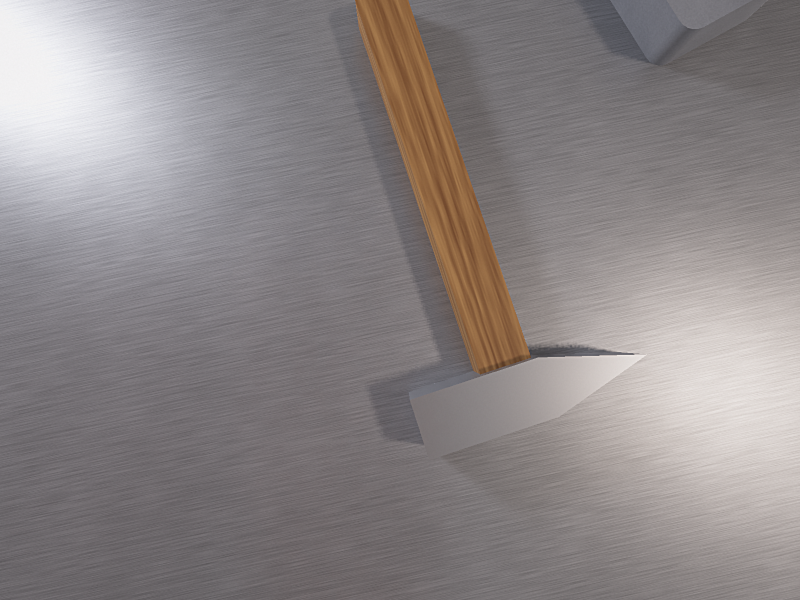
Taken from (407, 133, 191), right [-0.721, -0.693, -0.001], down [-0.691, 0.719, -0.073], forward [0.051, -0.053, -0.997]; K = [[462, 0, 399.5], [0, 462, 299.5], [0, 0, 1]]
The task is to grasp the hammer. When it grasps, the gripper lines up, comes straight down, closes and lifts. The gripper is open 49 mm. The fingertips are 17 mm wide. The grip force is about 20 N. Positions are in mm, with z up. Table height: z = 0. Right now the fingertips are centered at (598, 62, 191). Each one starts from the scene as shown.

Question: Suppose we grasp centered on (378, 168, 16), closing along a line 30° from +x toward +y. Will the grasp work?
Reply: No

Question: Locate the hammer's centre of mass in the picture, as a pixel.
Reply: (497, 370)

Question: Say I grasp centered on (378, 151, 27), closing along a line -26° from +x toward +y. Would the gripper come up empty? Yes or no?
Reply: Yes

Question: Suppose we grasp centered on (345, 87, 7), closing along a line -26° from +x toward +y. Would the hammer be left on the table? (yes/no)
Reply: no

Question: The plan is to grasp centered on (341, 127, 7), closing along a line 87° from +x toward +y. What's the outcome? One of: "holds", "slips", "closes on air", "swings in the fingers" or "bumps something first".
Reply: bumps something first

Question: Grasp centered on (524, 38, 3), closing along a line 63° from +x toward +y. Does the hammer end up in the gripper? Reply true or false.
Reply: false

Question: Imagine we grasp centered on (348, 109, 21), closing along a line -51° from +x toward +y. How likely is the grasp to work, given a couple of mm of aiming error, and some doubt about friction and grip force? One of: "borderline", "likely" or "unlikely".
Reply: borderline

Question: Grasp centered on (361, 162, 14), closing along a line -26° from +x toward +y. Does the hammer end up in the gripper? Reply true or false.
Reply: false
